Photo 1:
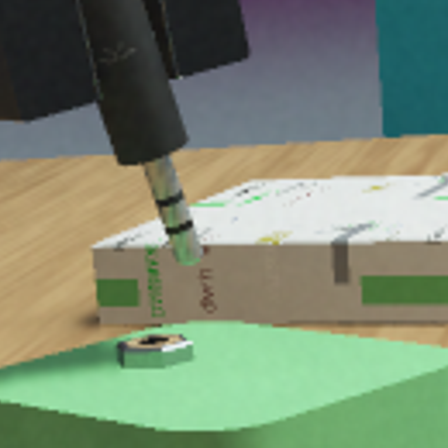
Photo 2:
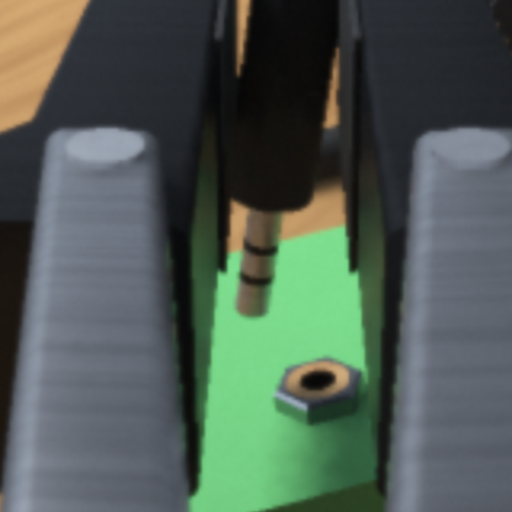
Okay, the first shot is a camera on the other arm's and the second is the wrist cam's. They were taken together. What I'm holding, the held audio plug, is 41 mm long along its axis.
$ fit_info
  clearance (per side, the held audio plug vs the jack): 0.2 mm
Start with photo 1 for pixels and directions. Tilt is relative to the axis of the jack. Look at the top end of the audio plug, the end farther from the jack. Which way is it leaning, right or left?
Left
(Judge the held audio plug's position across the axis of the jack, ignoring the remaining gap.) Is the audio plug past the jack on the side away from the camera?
Yes
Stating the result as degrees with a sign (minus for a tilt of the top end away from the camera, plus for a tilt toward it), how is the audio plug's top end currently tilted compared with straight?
+7.9°
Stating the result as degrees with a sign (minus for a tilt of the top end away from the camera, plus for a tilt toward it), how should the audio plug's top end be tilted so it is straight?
-7.9°
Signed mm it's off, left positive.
-5 mm
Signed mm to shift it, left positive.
5 mm
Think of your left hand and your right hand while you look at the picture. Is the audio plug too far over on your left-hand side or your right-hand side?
It's too far over on the right-hand side.
